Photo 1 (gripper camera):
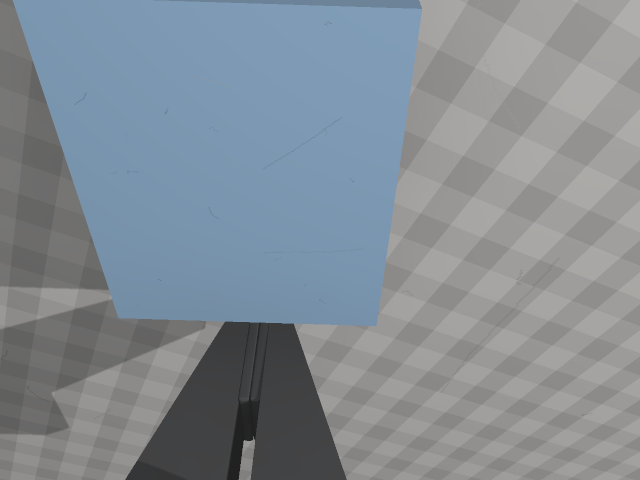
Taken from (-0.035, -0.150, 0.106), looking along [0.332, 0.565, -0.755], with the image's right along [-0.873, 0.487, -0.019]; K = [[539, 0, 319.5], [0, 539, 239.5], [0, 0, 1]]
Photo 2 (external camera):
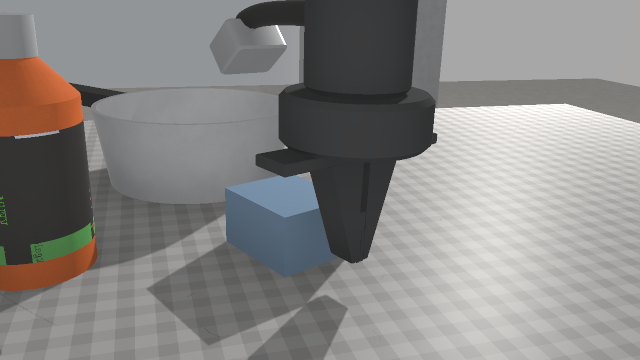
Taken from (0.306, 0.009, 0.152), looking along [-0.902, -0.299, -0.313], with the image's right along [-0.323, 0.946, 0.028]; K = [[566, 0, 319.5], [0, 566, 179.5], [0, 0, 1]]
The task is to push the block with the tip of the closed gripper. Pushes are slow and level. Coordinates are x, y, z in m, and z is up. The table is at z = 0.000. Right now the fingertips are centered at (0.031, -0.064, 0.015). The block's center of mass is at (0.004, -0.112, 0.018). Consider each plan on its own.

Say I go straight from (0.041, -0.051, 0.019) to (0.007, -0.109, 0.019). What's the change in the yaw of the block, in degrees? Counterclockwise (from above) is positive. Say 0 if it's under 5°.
0

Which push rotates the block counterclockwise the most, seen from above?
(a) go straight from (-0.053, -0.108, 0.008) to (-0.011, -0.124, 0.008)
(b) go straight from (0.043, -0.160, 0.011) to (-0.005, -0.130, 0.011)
(a)

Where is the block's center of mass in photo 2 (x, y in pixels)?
(287, 220)

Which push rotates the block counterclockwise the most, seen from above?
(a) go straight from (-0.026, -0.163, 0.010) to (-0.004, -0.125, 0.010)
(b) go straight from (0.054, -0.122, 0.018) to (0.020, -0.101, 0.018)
(b)

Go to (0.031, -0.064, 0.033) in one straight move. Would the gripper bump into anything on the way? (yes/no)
no

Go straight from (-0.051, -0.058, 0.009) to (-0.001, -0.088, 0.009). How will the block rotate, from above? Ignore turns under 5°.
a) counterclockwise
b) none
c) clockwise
c

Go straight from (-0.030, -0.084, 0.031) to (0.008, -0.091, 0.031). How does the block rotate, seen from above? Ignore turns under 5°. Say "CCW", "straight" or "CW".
CW

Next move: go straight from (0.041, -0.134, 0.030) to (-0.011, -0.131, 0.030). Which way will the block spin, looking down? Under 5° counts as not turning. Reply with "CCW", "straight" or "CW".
CW

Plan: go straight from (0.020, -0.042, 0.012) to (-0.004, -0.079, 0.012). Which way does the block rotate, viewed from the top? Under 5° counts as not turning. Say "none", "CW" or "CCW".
CCW

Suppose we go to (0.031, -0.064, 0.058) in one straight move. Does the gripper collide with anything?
No.

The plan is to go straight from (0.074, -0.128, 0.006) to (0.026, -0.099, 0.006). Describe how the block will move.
It slides, and turns counterclockwise by about 25° (seen from above).

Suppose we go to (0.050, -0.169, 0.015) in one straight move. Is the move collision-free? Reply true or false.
false
